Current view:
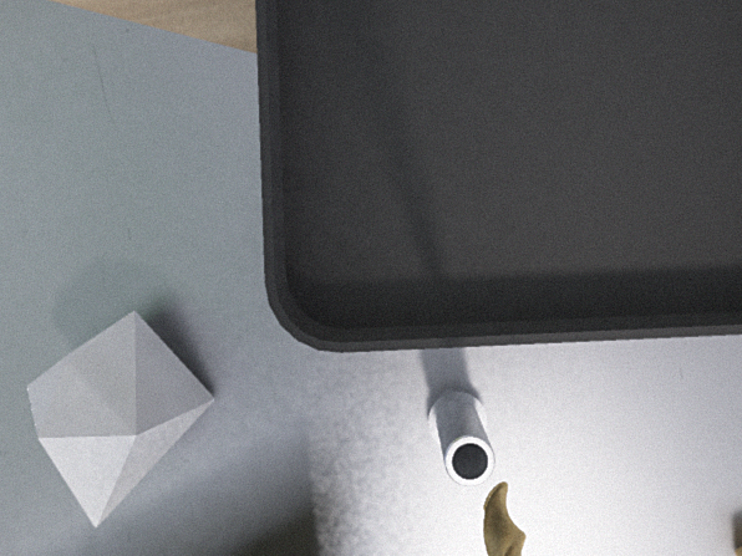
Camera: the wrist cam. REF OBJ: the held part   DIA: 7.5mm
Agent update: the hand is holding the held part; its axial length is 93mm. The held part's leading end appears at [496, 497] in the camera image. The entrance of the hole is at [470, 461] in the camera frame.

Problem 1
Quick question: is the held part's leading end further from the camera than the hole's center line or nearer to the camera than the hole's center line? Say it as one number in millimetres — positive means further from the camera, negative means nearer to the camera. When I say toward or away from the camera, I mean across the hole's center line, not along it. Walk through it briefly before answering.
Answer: Leading end at [496, 497], hole at [470, 461]
Gap along the axis ≈ 18.7 mm
Pushed straight in, it lands at [481, 455]
Its miss has a component of 1.6 px nearer to the camera
Scale that way ≈ 4.44 px/mm
Offset = 1.6 / 4.44 = 0.4 mm
Final answer: -0.4
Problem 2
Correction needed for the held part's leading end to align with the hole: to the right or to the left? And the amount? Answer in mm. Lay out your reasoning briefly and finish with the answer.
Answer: Leading end at [496, 497], hole at [470, 461]
Gap along the axis ≈ 18.7 mm
Pushed straight in, it lands at [481, 455]
Its miss has a component of 12.2 px to the right
Scale that way ≈ 4.41 px/mm
Offset = 12.2 / 4.41 = 2.8 mm
Final answer: Left, 2.8 mm
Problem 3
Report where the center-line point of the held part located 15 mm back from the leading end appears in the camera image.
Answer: [505, 542]
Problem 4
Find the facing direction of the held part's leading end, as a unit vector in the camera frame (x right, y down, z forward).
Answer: [0.04, 0.02, 1.00]
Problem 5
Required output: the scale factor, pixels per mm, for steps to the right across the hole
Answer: 4.4
